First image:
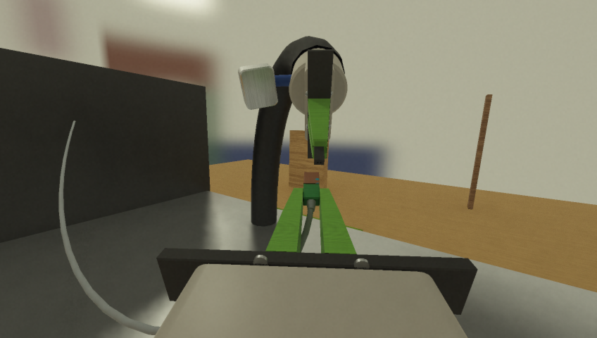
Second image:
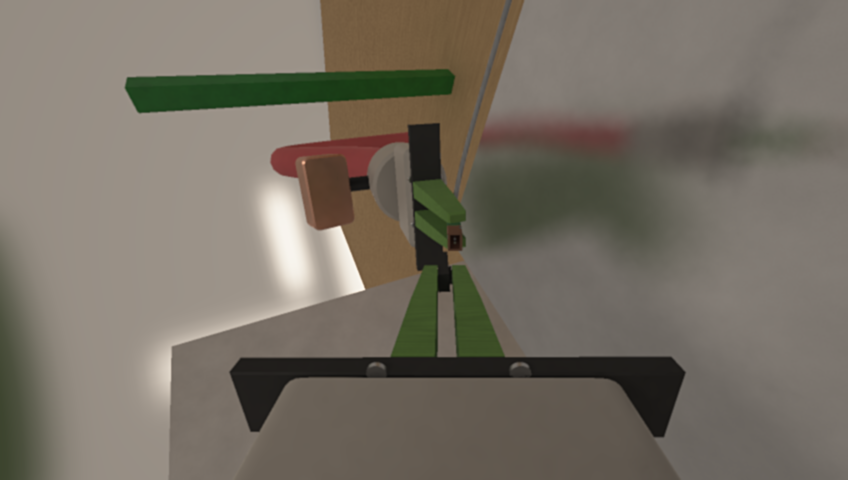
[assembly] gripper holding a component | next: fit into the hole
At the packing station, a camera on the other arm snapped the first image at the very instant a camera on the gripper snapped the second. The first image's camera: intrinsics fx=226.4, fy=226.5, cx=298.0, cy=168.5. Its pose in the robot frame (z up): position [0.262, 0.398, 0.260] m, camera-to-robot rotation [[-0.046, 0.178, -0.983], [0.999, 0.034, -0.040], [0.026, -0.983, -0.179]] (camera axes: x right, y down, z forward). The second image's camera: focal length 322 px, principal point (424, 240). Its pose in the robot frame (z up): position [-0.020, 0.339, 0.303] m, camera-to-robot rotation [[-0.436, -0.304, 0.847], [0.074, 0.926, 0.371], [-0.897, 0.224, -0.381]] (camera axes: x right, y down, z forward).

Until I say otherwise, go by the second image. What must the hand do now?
Turn the component 3 degrees clockwise, as seen from its rear end. Shift the component 6.3 mm to the right and 4.9 mm toward the viewer. Then guide it straight in.
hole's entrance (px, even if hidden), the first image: (311, 176)
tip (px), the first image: (319, 162)
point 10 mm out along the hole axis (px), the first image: (311, 167)
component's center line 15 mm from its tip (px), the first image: (318, 150)
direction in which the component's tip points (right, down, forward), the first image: [-0.05, 0.63, -0.78]
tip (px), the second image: (443, 257)
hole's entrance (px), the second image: (455, 241)
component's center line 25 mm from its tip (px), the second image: (443, 283)
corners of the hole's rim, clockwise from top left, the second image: (449, 235), (460, 234), (460, 248), (450, 248)
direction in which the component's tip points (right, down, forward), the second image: [0.05, -0.37, 0.93]
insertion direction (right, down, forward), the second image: [0.05, -0.37, 0.93]
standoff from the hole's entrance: 7.5 mm
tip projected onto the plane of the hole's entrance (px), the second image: (443, 251)
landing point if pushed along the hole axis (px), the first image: (319, 169)
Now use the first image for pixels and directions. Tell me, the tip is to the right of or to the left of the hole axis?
right
